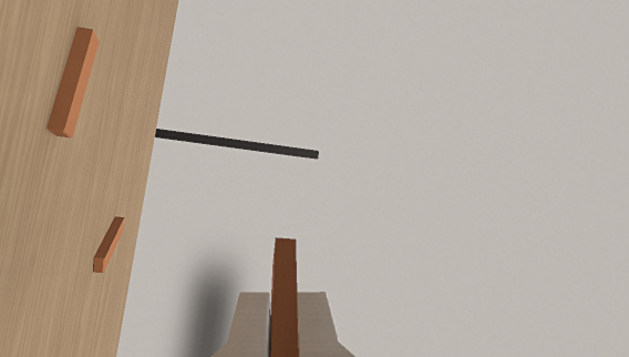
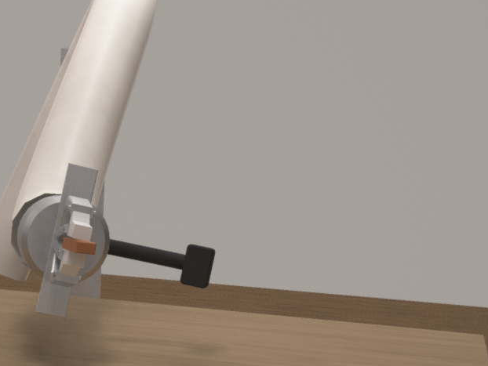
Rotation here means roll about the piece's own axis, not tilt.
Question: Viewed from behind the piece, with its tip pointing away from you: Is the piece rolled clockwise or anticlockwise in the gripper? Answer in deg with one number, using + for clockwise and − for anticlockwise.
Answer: 6

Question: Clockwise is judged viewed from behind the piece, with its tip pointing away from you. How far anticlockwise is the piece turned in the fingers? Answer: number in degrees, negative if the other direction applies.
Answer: -6

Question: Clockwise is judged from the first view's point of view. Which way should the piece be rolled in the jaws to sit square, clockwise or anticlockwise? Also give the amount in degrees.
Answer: anticlockwise, 6°
